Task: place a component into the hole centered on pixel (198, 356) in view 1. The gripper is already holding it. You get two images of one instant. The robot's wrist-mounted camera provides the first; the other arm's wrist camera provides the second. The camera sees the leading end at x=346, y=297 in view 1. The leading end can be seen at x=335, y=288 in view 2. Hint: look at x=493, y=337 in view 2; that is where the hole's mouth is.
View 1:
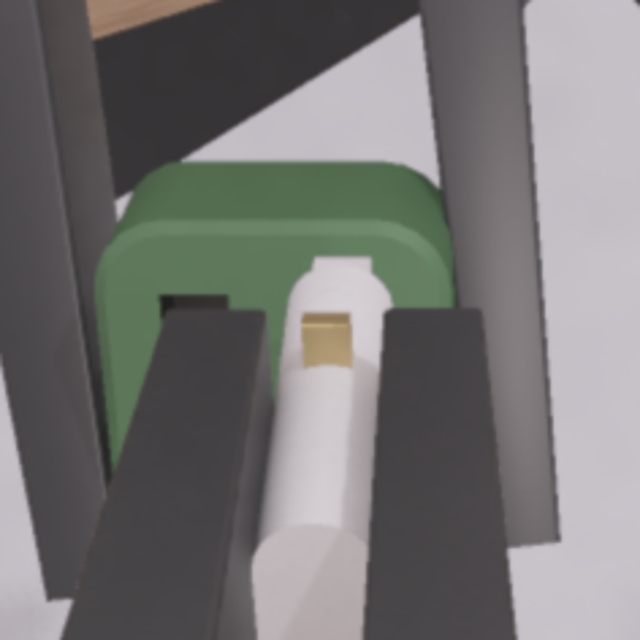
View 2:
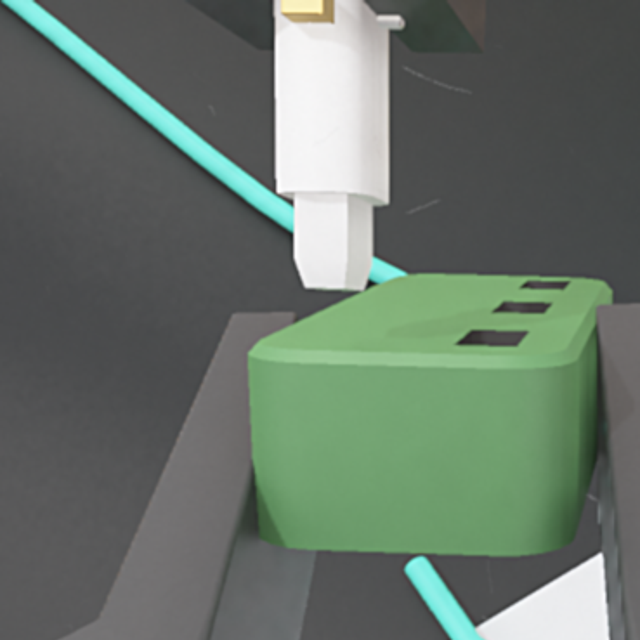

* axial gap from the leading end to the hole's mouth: 4.5 mm
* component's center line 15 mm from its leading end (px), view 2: x=334, y=95
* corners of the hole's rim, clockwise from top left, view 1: x=158, y=294, x=228, y=294, x=237, y=416, x=169, y=416
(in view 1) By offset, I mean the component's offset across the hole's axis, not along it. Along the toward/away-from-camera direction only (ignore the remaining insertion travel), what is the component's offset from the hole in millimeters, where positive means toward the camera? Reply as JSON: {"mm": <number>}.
{"mm": 9.3}
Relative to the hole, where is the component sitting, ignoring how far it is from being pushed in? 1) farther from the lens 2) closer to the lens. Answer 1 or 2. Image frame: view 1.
2
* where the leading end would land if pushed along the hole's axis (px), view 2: x=337, y=344
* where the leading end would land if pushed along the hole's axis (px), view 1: x=350, y=277
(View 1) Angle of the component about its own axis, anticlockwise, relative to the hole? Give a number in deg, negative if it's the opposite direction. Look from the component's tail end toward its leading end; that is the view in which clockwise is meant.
0
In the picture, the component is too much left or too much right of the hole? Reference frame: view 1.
Too much right
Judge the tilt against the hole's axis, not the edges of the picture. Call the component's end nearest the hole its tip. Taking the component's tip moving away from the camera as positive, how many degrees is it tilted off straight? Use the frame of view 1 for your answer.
-7°
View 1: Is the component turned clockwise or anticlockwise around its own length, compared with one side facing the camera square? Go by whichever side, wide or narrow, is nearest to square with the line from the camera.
anticlockwise
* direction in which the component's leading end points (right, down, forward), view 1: [-0.04, -0.60, 0.80]
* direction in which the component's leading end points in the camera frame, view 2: [-0.02, 0.99, 0.12]
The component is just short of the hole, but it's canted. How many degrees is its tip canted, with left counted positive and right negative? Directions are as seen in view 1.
+3°
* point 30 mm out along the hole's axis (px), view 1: x=142, y=529
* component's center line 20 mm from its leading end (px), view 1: x=333, y=441
